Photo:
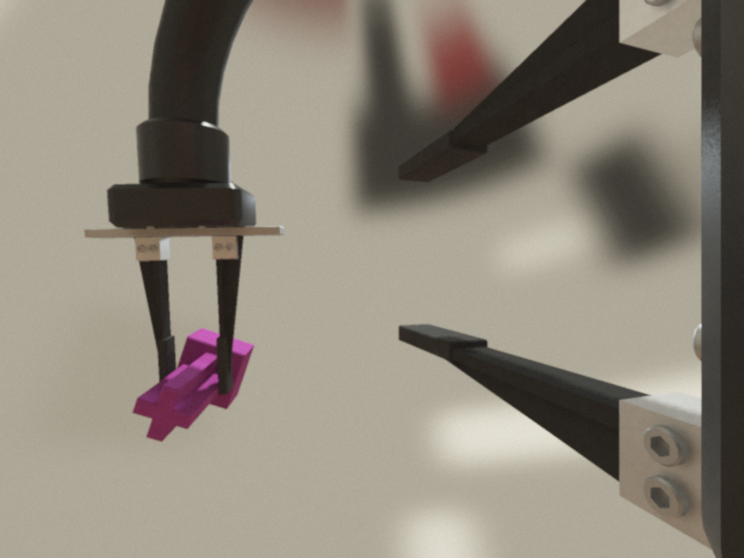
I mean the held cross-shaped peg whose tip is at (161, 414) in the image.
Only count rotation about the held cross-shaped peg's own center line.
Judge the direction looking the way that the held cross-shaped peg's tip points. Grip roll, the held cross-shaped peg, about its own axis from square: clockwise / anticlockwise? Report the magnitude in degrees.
20.4° anticlockwise
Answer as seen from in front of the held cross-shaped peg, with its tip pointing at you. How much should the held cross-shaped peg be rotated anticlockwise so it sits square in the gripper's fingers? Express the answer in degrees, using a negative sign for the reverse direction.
20.4
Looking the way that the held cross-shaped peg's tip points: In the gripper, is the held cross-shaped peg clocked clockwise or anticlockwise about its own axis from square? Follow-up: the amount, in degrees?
20.4° anticlockwise
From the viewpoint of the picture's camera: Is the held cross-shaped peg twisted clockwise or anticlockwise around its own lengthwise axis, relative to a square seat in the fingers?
Clockwise
